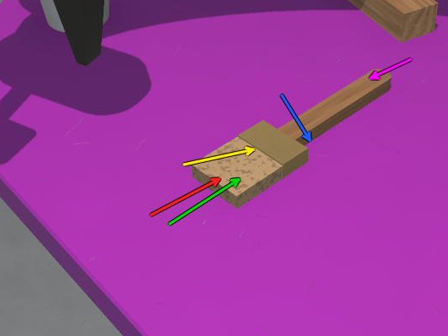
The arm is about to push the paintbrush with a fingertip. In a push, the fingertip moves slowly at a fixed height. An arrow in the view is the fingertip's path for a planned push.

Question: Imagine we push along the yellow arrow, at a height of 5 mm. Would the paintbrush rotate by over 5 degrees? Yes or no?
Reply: Yes
